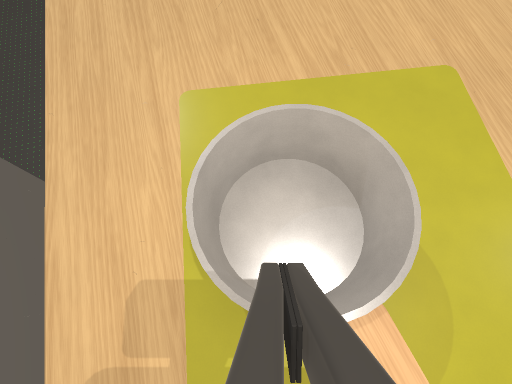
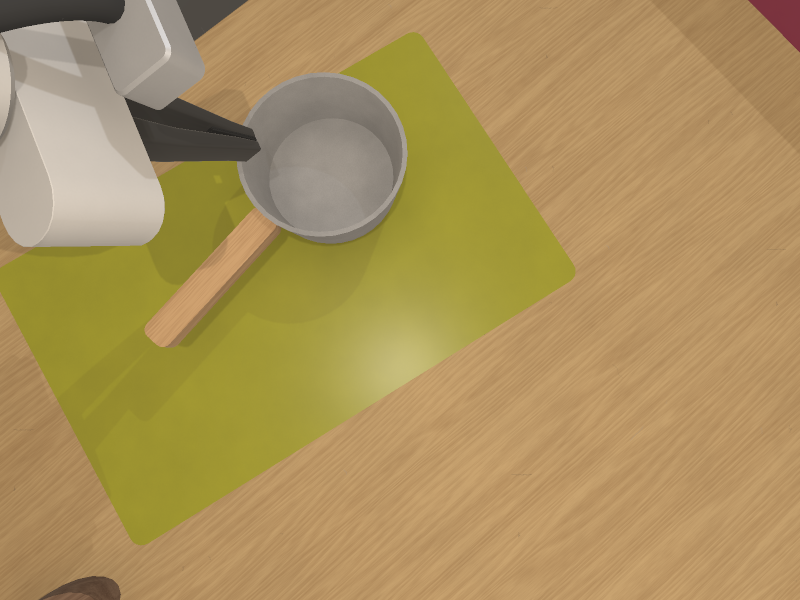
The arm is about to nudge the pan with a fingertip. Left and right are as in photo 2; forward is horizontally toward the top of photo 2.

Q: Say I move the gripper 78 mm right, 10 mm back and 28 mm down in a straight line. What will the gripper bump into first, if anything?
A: Nothing
